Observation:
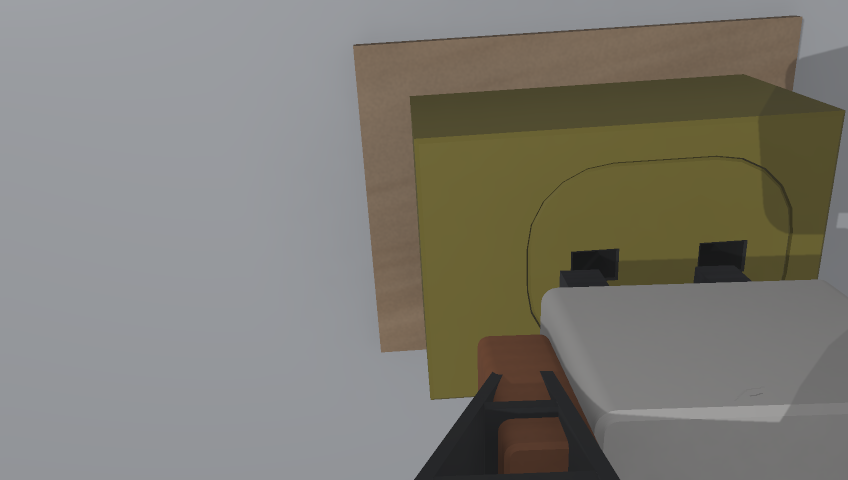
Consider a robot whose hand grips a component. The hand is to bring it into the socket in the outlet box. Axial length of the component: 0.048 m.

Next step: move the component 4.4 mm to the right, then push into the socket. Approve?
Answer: Yes. It's already straight, so go ahead.
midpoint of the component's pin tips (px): (645, 278)
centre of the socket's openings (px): (658, 261)
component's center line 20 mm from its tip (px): (690, 335)
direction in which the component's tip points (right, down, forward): [-0.02, -0.35, 0.94]
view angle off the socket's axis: 30.5°
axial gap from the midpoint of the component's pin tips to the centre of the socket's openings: 6.6 mm
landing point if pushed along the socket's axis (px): (632, 262)
